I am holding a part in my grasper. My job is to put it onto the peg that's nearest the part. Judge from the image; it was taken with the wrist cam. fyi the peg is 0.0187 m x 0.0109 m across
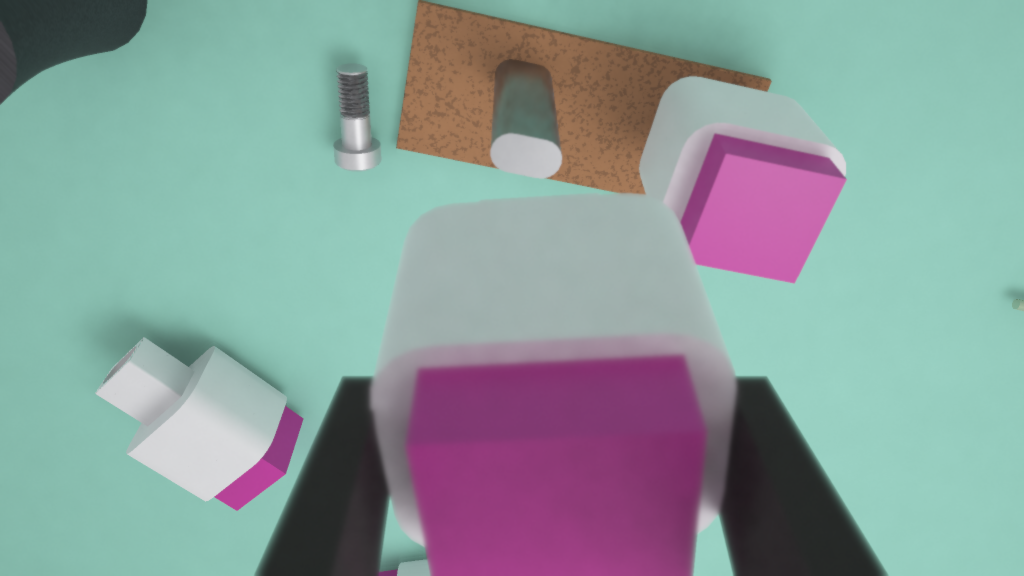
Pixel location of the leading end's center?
(541, 232)

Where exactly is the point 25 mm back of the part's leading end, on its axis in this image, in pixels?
(545, 306)

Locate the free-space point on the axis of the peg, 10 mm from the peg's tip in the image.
(526, 173)

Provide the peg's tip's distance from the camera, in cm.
20.6 cm

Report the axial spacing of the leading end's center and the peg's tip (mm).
56.0

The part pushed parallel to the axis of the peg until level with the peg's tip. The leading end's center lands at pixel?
(534, 122)

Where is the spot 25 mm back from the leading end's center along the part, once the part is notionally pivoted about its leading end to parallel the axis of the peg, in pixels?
(545, 306)

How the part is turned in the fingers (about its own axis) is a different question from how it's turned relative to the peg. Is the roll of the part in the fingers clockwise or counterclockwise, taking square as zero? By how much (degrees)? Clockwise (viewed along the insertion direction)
4° counterclockwise

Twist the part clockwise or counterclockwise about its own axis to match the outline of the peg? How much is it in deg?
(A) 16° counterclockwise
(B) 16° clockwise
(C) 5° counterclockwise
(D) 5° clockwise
B

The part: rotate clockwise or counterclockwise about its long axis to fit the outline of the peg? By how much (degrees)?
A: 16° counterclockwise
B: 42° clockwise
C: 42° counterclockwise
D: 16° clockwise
D

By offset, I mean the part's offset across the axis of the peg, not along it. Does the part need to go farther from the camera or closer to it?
Farther from the camera, by 9.0 mm.
